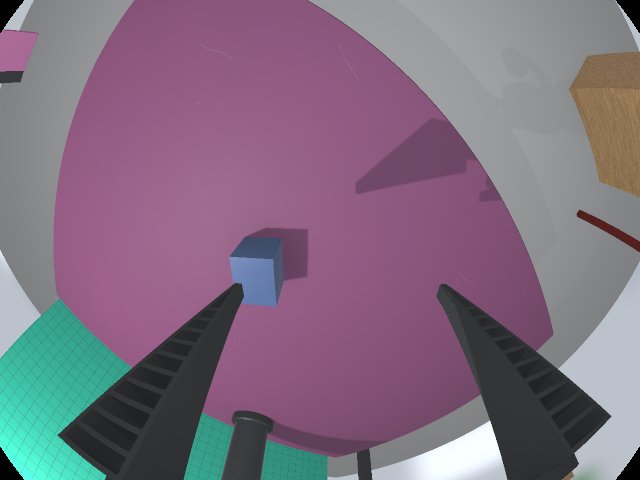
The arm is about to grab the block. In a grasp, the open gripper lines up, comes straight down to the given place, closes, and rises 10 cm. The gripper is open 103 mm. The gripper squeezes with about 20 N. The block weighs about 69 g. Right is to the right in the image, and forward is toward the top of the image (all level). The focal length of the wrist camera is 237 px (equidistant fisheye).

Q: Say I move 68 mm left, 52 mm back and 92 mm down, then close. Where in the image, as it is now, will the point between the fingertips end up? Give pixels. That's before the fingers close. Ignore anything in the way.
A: (263, 279)

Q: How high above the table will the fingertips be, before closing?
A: 18 mm

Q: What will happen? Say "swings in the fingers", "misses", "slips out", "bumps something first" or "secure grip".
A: secure grip

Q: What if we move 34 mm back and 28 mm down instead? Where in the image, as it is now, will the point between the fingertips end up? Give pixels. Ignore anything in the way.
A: (338, 310)

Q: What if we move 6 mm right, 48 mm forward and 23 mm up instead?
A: (372, 214)
